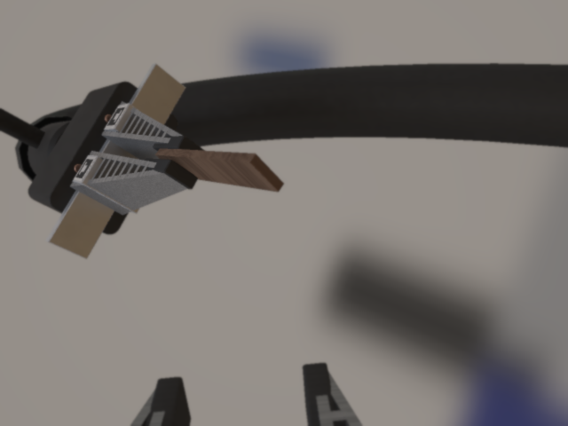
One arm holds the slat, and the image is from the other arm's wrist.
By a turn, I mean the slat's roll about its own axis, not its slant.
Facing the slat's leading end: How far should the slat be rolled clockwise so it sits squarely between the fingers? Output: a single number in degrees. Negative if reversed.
-7
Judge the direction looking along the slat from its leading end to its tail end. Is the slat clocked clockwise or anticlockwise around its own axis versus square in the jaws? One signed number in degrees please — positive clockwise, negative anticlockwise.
7
